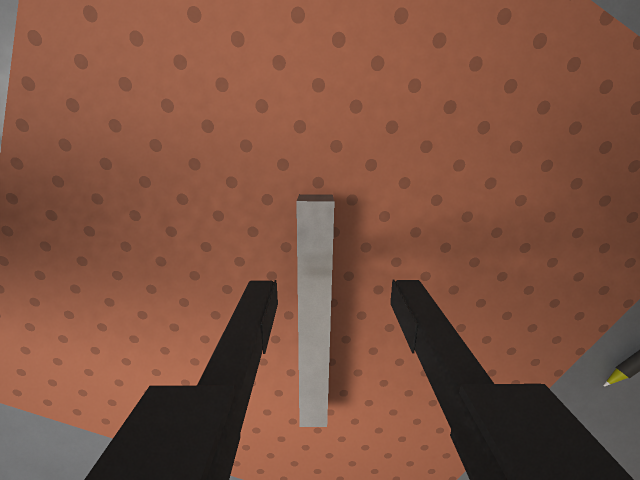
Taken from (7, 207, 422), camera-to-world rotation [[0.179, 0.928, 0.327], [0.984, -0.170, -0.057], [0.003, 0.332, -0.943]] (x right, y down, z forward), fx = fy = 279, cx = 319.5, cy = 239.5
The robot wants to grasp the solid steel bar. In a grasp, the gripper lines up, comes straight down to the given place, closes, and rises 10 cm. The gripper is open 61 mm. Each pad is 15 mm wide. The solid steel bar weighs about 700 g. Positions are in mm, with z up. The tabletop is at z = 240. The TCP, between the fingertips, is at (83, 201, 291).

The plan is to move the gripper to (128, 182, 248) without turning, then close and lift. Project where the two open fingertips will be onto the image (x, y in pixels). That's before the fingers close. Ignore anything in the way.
(274, 320) and (357, 320)

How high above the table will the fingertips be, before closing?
8 mm

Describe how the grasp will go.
It's held firmly, and lifts cleanly.

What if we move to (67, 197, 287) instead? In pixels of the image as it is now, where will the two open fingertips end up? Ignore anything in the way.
(264, 264) and (379, 264)

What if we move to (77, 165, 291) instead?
(209, 293) and (322, 292)

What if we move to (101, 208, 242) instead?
(301, 277) and (386, 277)

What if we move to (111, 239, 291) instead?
(354, 324) and (463, 323)
